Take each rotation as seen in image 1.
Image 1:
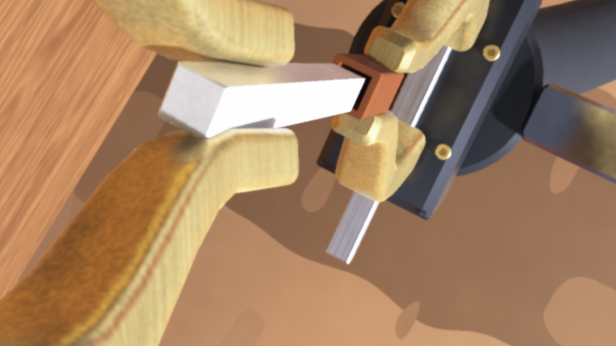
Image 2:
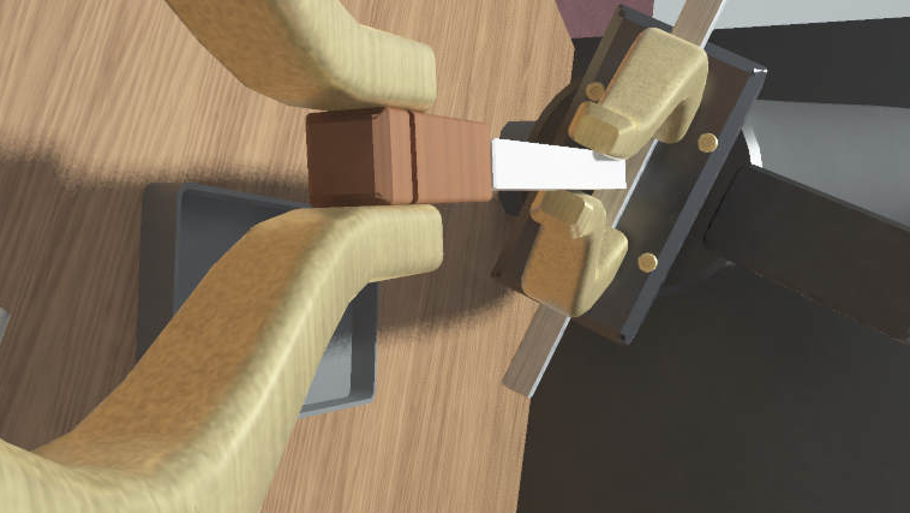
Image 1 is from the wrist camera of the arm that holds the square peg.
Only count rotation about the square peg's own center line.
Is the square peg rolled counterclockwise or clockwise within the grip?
clockwise
